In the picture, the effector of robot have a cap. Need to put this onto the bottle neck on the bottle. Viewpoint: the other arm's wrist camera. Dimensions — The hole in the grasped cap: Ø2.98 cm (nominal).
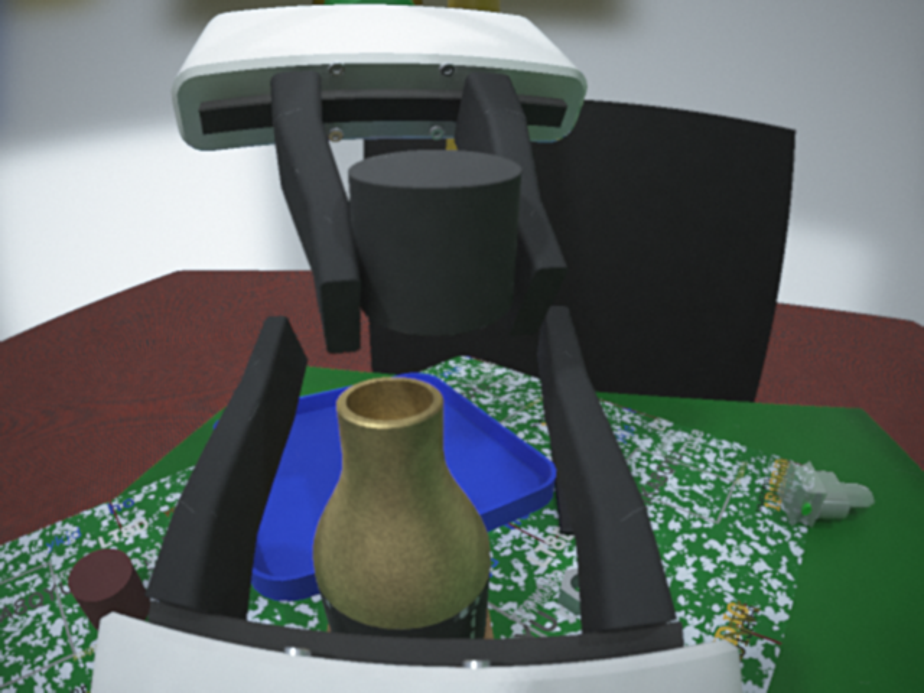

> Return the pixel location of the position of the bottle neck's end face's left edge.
x=338, y=400
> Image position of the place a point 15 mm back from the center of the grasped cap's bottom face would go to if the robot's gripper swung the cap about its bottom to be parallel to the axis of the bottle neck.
x=435, y=224
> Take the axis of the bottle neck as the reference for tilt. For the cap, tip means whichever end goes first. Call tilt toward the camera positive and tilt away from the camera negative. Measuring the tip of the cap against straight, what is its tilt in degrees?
-13°
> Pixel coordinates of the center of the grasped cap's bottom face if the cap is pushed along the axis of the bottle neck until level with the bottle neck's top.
x=436, y=420
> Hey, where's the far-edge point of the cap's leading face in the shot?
x=431, y=263
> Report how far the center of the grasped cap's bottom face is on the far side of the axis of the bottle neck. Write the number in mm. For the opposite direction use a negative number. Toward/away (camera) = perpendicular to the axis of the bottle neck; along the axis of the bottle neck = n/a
-12.4
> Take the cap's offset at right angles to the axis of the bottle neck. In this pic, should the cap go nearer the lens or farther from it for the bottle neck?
Farther
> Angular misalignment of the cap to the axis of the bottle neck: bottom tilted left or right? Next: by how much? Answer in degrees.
1 degree right
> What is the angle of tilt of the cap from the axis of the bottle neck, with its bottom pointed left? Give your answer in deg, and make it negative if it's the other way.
-1
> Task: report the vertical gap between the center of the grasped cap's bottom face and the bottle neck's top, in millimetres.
30.3
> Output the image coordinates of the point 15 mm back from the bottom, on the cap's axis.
x=434, y=228
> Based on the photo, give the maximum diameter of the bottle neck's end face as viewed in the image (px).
103
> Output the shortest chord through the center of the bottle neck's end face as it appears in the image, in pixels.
47
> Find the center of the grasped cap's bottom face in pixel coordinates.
x=435, y=295
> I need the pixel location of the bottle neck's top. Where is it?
x=389, y=398
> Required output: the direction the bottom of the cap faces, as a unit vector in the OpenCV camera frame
[-0.02, 0.83, 0.56]
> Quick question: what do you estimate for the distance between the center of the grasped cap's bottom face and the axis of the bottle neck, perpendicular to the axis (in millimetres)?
16.8
